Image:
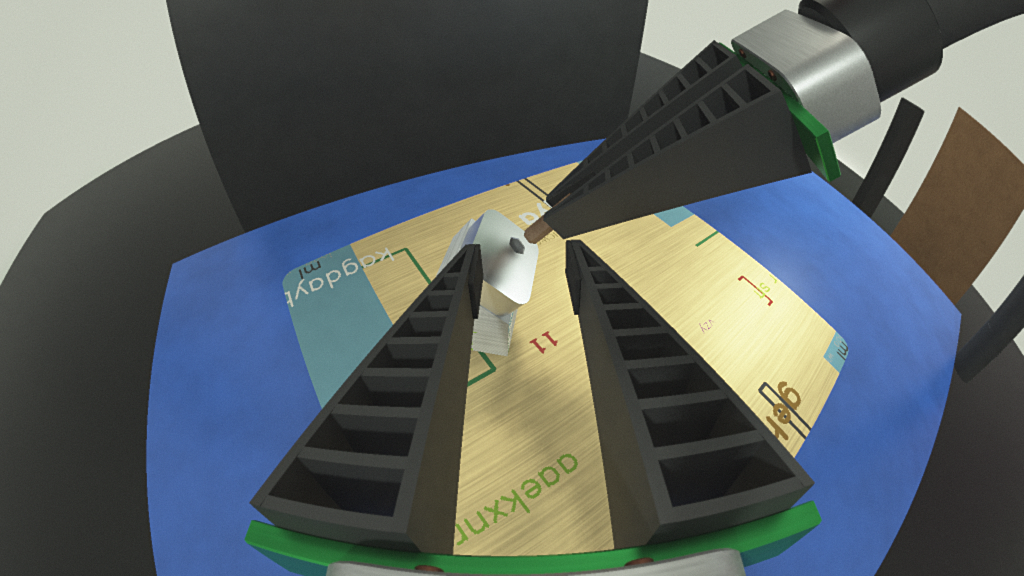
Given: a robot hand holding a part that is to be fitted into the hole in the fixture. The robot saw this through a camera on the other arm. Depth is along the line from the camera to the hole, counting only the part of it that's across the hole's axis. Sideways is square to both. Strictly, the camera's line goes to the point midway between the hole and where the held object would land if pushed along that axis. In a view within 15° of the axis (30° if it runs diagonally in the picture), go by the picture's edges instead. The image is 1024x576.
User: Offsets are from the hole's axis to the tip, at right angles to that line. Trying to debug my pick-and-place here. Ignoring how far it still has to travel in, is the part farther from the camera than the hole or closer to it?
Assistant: Farther
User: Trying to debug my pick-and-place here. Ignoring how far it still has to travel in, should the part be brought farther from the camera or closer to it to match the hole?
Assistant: Closer
